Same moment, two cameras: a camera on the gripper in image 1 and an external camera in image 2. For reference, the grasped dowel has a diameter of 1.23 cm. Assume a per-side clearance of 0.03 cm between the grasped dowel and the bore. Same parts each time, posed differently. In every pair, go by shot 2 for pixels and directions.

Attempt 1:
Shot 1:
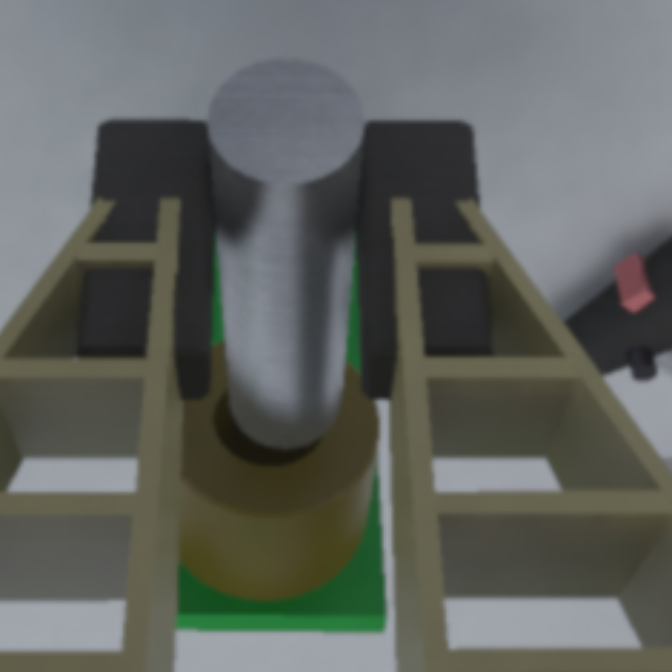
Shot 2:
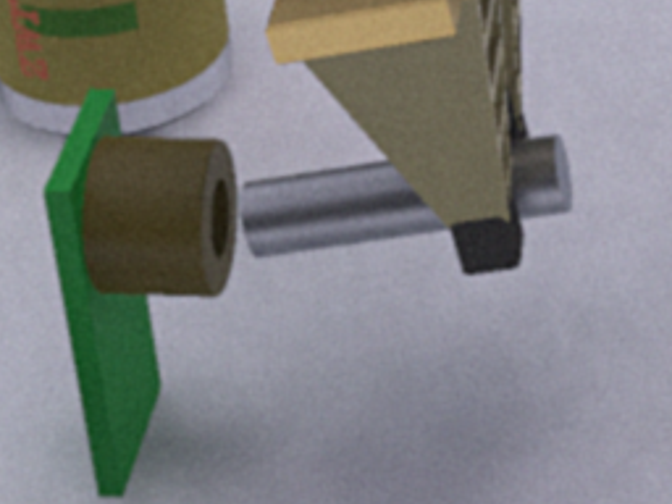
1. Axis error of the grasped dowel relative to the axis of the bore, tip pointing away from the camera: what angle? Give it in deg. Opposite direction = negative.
+4.1

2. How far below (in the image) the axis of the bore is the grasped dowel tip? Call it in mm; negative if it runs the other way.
+0.1

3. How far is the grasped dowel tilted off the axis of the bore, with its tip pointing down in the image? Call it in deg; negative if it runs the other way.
+9.8
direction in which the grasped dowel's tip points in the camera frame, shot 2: [-0.96, 0.15, 0.23]

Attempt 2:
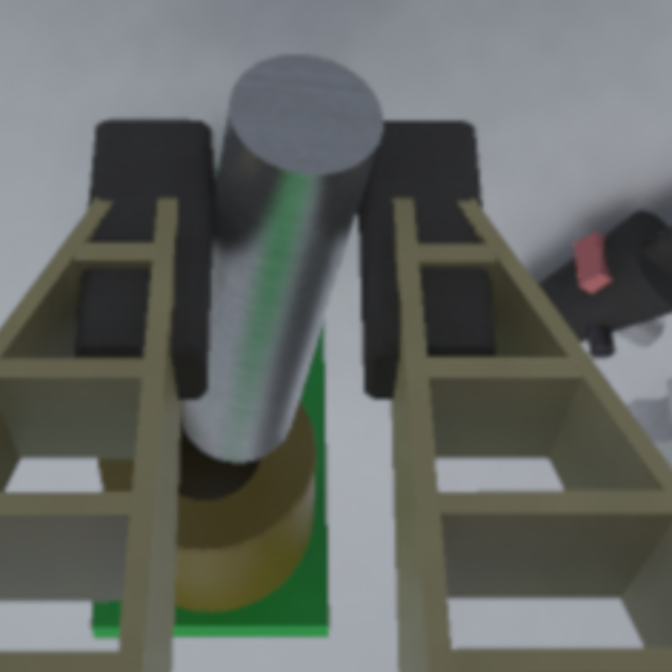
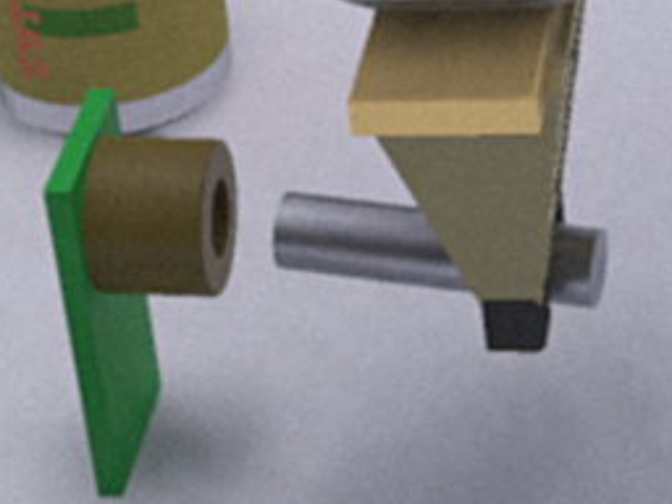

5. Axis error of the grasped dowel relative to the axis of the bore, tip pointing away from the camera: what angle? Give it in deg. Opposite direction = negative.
+6.2

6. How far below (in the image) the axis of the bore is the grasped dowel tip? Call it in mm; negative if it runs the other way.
+1.6

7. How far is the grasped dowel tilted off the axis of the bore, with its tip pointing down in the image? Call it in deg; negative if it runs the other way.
-5.0
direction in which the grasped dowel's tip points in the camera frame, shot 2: [-0.96, -0.11, 0.27]

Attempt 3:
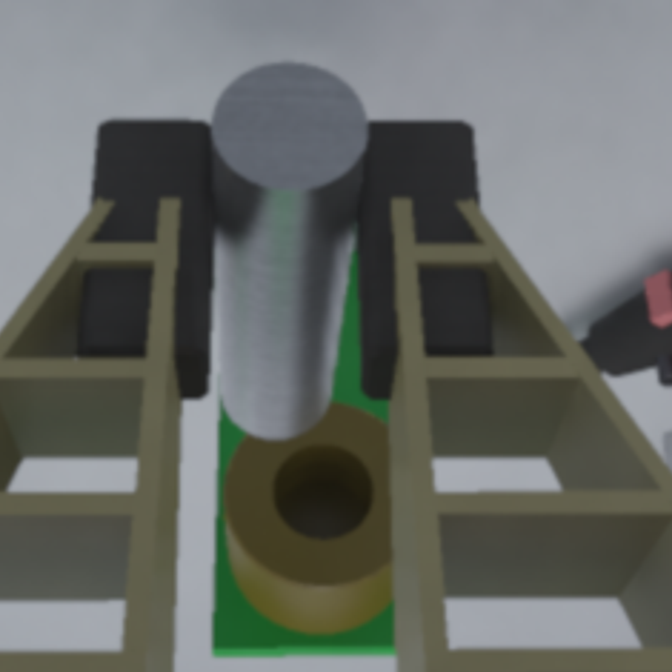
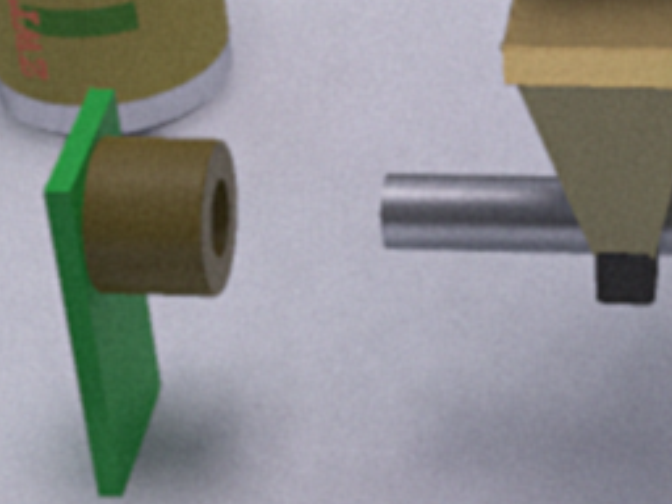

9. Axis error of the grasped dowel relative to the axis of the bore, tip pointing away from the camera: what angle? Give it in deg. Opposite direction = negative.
+2.3

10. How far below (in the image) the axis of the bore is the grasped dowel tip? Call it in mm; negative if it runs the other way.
-1.9

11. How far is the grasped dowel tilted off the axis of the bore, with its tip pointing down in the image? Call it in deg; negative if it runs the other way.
+0.5
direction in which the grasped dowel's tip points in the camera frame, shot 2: [-0.98, -0.02, 0.21]

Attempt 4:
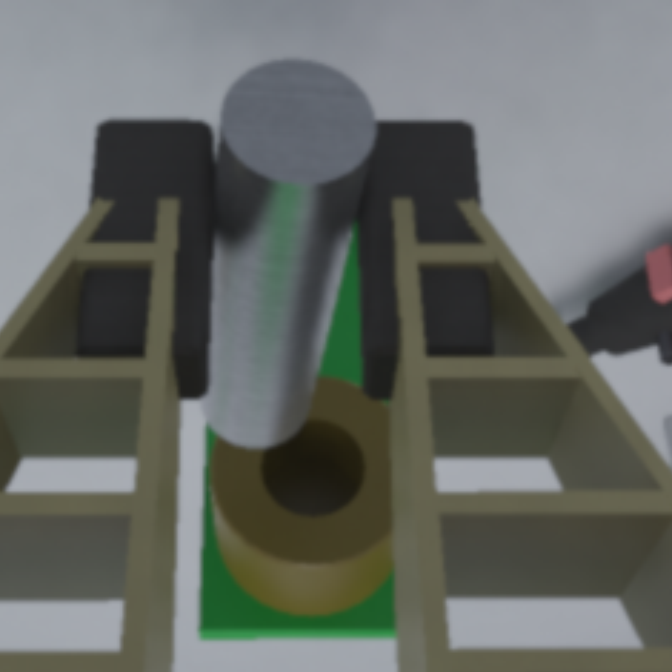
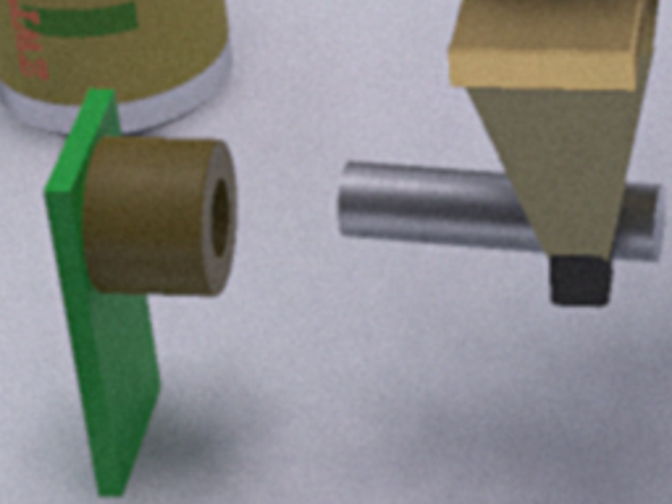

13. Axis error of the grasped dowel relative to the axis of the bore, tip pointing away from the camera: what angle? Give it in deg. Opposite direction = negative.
+4.1

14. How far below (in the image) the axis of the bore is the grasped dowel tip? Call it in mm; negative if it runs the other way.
-3.7

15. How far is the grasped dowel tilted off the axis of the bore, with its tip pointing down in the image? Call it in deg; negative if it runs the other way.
-2.8
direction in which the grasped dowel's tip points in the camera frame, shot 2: [-0.97, -0.07, 0.24]

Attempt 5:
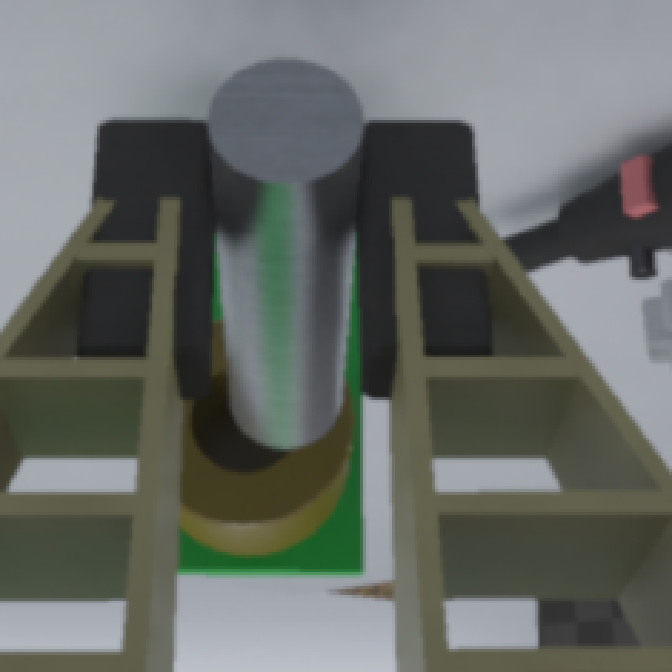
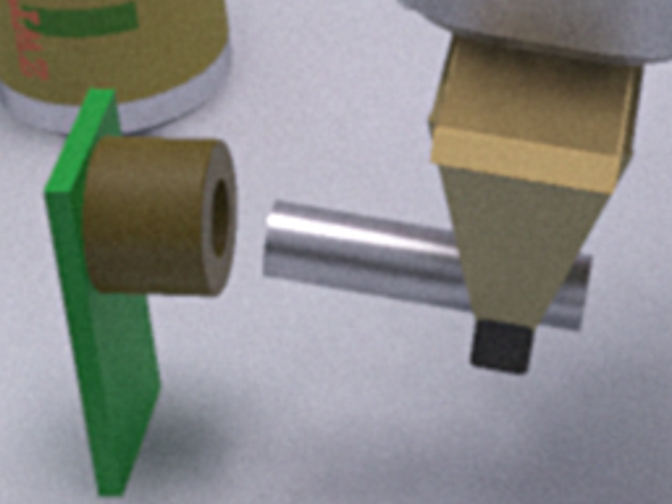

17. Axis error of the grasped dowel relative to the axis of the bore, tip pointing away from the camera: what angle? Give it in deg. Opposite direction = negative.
-5.5

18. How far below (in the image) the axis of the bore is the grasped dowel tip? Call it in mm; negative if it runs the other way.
+2.9

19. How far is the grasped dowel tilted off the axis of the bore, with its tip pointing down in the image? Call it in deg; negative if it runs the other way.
-8.1
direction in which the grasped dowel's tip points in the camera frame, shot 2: [-0.98, -0.17, 0.07]
